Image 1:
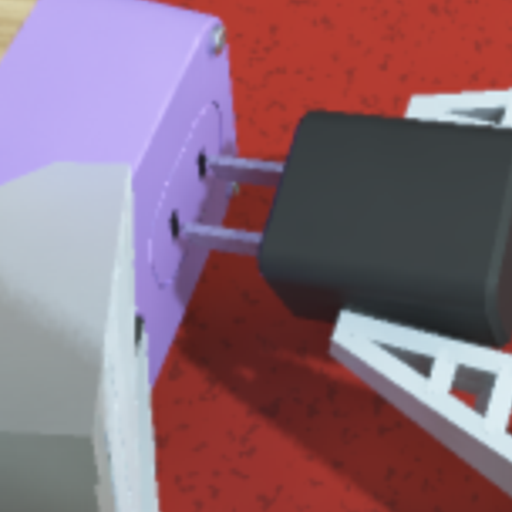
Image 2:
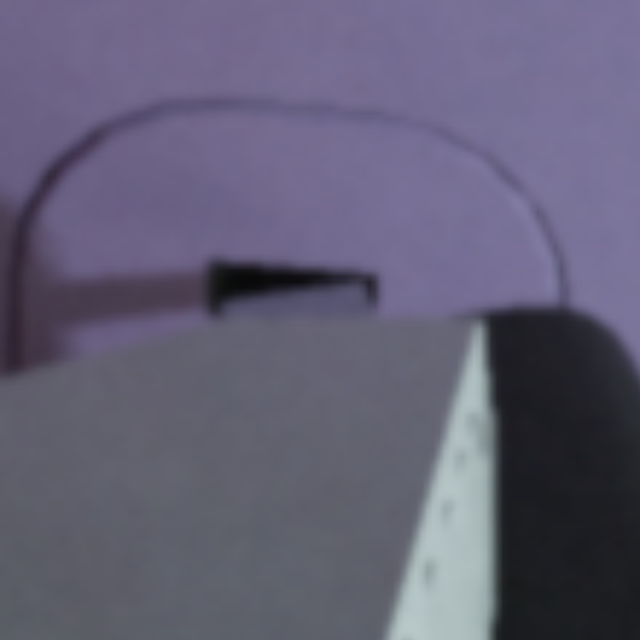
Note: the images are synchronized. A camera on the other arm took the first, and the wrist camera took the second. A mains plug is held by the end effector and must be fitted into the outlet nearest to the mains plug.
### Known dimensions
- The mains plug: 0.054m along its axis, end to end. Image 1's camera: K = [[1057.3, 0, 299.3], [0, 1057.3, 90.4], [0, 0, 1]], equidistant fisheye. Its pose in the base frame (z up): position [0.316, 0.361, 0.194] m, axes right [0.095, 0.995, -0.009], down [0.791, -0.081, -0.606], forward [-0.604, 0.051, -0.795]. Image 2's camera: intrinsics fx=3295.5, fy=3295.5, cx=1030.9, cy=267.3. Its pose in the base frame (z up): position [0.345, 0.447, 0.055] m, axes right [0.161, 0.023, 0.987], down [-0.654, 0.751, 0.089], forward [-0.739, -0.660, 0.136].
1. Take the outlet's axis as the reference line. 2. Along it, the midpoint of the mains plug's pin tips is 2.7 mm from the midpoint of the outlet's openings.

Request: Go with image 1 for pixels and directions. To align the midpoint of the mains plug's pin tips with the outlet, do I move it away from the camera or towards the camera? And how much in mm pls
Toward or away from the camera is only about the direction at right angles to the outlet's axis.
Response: Away, 1.6 mm
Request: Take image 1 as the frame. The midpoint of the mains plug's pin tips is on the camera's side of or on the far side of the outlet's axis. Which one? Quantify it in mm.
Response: Camera's side, 1.6 mm
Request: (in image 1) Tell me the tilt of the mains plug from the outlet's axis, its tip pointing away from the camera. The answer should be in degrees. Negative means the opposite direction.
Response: 13
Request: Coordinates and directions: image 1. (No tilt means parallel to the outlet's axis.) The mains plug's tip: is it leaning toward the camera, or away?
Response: away
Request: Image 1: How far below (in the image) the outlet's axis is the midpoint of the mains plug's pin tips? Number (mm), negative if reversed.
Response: 0.4
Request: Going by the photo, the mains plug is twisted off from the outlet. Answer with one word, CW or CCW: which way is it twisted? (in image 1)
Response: CCW
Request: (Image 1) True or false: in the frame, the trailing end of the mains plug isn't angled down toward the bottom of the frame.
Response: True
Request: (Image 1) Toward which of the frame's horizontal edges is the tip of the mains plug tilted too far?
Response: Toward the bottom edge
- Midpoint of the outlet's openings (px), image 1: (188, 194)
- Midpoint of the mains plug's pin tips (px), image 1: (200, 200)
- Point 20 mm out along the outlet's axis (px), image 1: (301, 226)
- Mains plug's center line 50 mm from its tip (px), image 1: (495, 238)
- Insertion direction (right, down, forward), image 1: [-0.95, -0.24, 0.19]
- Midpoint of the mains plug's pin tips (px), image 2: (306, 424)
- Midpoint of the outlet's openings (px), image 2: (285, 415)
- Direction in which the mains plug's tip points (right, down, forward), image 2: [-0.33, -0.44, 0.84]
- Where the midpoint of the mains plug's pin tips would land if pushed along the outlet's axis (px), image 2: (312, 397)
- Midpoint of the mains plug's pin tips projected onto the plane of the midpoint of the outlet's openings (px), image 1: (185, 196)
